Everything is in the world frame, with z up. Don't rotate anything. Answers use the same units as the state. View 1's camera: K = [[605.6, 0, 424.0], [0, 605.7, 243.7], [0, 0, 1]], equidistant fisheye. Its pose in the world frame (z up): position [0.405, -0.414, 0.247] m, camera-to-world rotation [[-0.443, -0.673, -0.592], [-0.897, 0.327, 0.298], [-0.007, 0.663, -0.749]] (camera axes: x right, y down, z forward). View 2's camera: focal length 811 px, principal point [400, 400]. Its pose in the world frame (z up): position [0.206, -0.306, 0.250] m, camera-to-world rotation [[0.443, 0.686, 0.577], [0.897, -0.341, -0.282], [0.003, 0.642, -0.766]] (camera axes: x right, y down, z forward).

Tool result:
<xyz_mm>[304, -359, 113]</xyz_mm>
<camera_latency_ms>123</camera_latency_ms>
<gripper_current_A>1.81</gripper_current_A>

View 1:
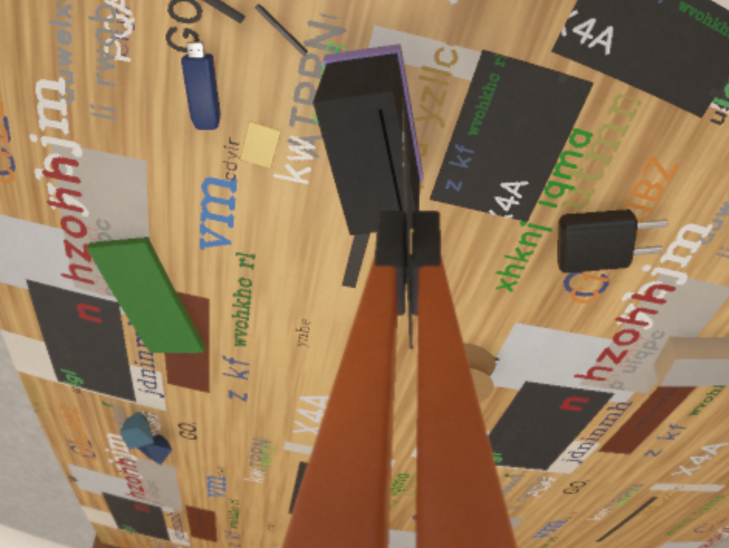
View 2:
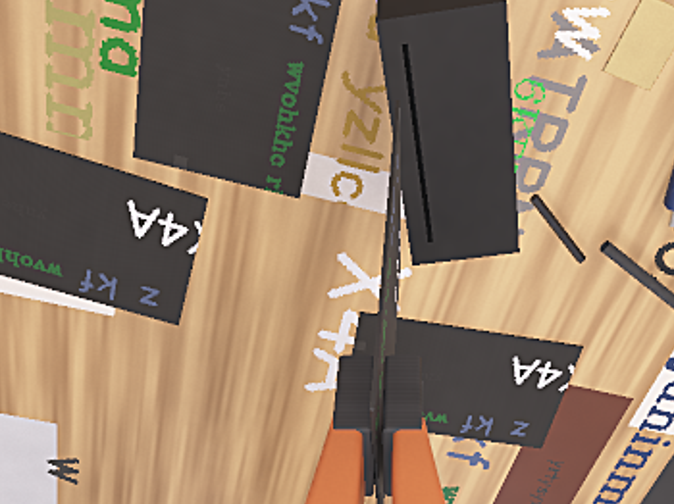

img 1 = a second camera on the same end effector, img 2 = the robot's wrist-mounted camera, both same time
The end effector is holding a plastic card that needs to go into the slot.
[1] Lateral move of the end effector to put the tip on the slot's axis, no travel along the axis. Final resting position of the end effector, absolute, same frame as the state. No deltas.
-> [301, -351, 113]

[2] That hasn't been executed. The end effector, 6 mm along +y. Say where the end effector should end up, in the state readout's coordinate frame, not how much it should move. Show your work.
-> Now at [304, -359, 113]
Move by [0, 6, 0]
x: 304 + 0 = 304
y: -359 + 6 = -353
z: 113 + 0 = 113
Answer: [304, -353, 113]
